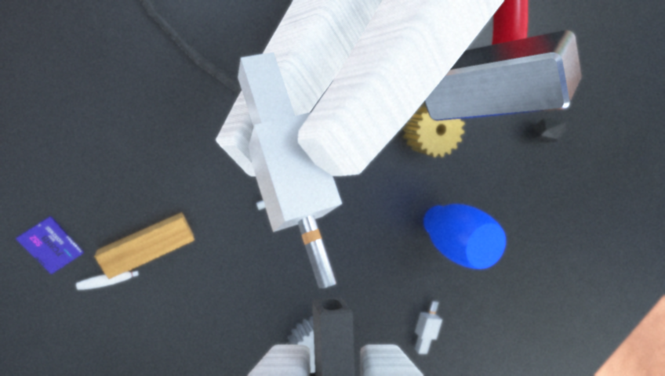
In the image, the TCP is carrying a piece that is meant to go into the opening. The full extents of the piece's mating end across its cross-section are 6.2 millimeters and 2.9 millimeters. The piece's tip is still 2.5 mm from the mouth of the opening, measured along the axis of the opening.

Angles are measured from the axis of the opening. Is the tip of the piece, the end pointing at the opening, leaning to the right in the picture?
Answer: Yes

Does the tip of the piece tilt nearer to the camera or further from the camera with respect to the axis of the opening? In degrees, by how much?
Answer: 10.8 deg nearer

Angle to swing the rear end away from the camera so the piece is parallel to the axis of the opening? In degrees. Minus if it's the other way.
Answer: -10.8

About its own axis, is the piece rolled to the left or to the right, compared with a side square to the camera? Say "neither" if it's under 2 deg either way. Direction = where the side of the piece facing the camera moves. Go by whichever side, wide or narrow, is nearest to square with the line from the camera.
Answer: right

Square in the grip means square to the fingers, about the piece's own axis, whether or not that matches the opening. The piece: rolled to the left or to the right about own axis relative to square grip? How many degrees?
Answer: 28.7 deg left

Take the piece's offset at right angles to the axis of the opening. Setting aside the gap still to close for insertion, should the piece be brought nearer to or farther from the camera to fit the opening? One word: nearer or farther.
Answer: nearer

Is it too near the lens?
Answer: No
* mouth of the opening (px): [331, 304]
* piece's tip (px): [327, 286]
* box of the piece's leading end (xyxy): [319, 283, 336, 288]
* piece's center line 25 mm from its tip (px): [290, 173]
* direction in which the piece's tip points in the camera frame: [0.32, 0.94, -0.15]
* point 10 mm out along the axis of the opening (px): [329, 254]
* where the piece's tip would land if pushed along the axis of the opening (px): [327, 298]
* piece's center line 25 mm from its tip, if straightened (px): [323, 165]
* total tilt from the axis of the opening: 19.5 deg
